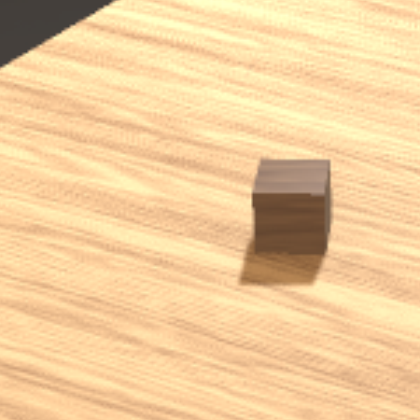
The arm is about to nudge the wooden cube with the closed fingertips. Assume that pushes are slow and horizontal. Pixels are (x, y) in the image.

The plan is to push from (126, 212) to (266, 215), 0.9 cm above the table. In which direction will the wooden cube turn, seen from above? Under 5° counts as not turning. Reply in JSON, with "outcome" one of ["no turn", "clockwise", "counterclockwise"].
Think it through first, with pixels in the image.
In the image, it goes mostly right.
The center of mass is at (293, 206). Projected to the push's height, it's at (293, 215).
The push's line passes through the center of mass.
Pushing right, through the center of mass, slides it with almost no turn.
Answer: {"outcome": "no turn"}
